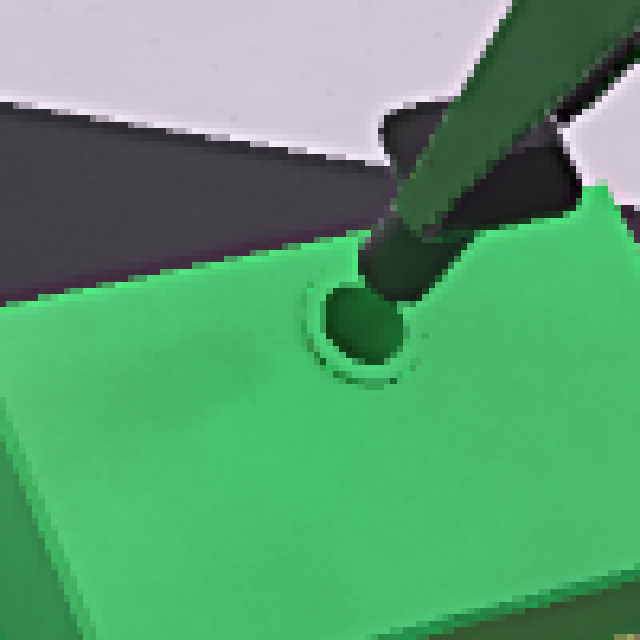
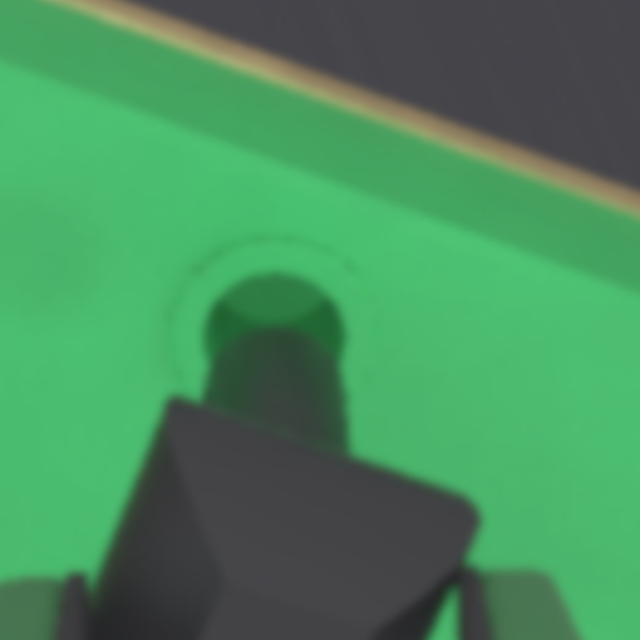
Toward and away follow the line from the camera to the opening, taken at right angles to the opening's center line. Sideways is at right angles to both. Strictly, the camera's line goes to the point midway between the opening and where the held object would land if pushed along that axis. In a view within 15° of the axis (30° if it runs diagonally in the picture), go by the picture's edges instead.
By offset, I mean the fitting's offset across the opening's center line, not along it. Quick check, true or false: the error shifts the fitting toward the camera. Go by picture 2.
True
